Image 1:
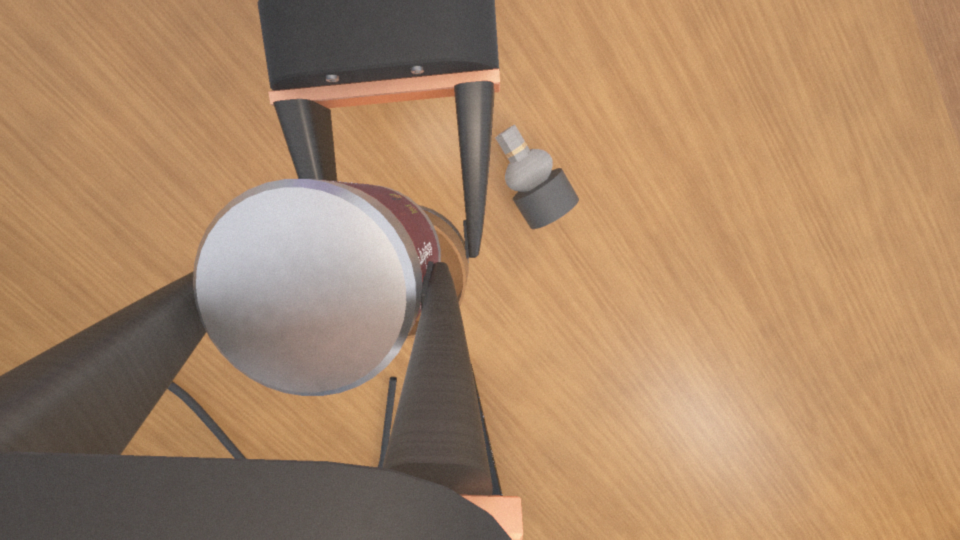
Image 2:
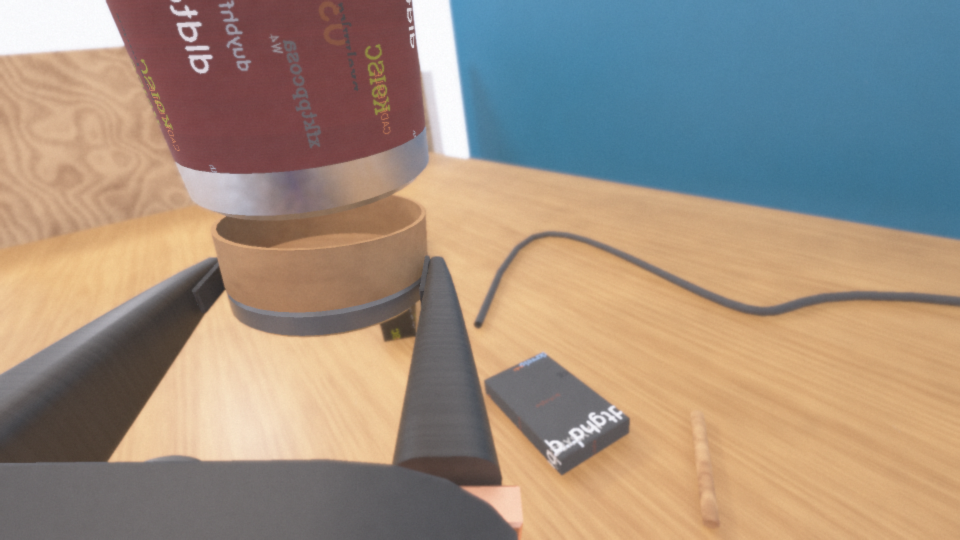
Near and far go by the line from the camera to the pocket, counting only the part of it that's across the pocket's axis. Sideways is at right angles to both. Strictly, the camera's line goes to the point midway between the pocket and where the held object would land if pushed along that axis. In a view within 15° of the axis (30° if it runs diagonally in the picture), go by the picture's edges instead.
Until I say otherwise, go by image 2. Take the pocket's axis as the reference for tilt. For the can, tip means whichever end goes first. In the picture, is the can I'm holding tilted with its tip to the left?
No

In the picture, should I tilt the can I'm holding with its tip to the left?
Yes

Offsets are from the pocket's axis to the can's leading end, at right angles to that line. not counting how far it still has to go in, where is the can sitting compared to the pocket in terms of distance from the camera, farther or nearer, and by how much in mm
nearer, 16.8 mm

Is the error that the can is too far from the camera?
No

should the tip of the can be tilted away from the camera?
no

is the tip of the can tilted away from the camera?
yes
